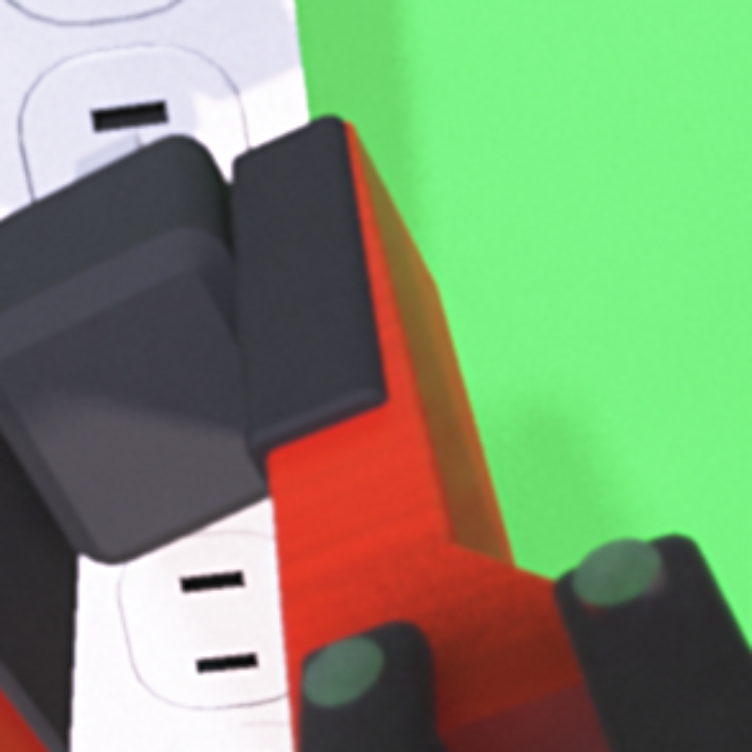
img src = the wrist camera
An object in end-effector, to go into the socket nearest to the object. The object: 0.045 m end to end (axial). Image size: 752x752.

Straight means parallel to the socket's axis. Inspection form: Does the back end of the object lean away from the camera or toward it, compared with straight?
The back end leans 11.0° toward the camera.
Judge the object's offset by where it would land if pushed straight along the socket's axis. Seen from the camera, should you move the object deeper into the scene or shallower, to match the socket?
Deeper
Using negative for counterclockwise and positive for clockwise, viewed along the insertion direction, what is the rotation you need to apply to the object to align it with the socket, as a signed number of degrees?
+18.8°
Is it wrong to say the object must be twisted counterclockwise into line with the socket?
Yes
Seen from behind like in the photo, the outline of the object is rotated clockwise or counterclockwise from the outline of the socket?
counterclockwise
